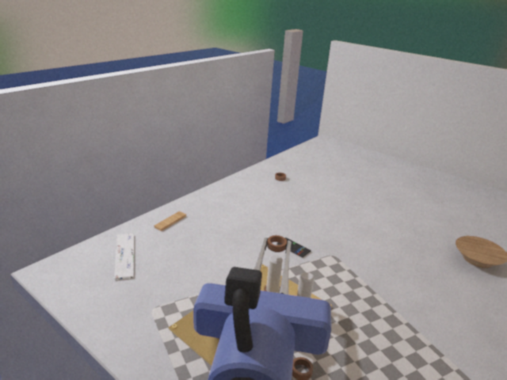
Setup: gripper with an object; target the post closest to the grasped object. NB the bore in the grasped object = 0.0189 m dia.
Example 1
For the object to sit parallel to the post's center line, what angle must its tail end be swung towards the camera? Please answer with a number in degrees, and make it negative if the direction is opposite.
-2
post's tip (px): [276, 258]
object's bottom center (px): [276, 246]
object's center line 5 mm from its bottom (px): [276, 243]
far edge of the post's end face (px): [276, 254]
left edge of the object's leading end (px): [267, 245]
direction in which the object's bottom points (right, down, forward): [-0.07, 0.86, 0.50]
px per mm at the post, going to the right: 0.8
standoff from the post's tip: 18.3 mm
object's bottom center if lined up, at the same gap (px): [277, 246]
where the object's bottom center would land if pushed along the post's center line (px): [275, 257]
